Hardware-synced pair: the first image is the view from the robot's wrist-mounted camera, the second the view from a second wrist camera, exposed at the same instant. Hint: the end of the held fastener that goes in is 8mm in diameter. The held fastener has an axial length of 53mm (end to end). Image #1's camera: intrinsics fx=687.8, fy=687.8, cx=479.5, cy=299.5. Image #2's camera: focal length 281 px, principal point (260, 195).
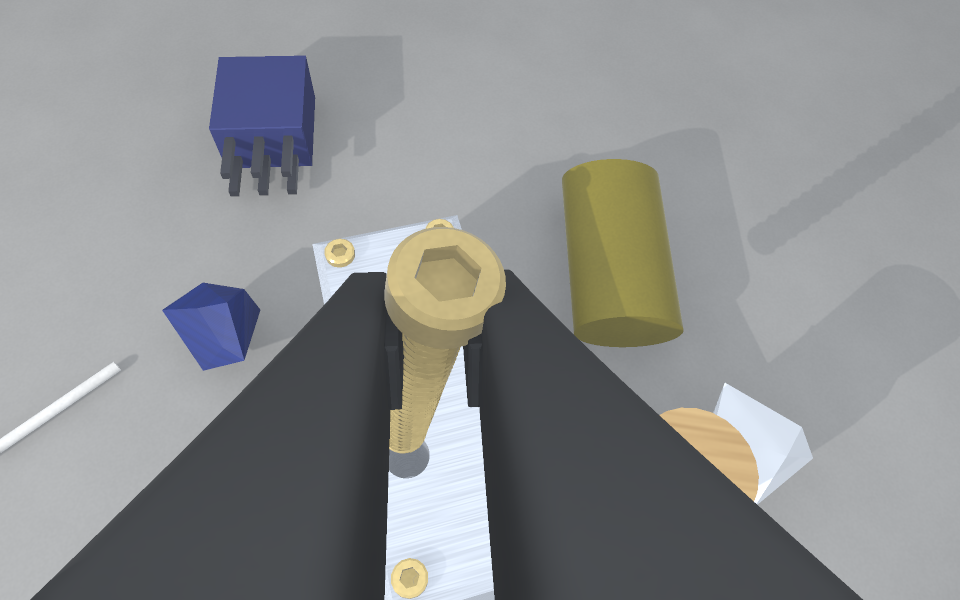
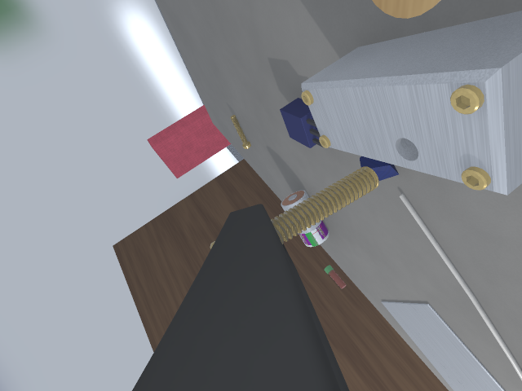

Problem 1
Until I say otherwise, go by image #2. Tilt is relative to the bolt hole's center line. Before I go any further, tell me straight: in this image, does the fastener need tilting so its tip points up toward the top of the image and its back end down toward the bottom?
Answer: Yes
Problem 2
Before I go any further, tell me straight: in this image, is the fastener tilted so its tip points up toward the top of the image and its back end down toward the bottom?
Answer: No
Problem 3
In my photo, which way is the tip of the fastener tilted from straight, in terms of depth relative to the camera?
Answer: Away from the camera
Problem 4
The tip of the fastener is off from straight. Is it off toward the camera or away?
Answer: away
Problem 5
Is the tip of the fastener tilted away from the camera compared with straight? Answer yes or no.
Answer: yes
